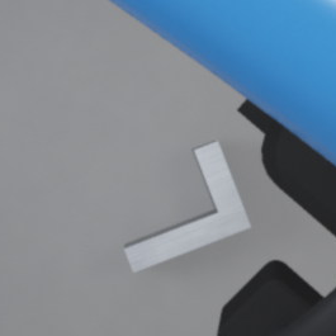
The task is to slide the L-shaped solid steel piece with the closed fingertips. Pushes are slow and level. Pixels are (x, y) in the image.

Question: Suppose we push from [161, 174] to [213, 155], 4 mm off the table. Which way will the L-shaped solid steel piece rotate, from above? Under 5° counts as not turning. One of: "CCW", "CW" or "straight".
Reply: CW
